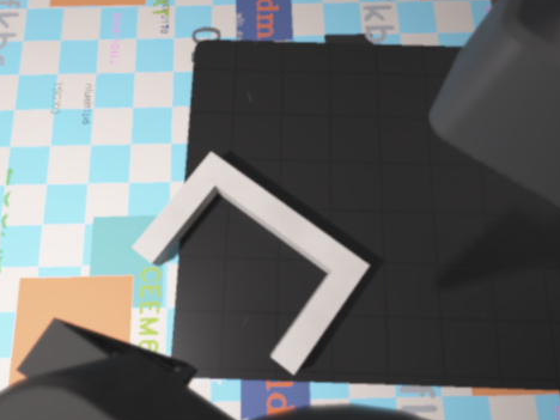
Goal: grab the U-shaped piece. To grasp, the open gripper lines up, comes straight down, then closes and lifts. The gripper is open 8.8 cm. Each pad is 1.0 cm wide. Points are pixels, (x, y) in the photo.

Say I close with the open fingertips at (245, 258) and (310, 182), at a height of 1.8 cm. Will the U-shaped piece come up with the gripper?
Yes.
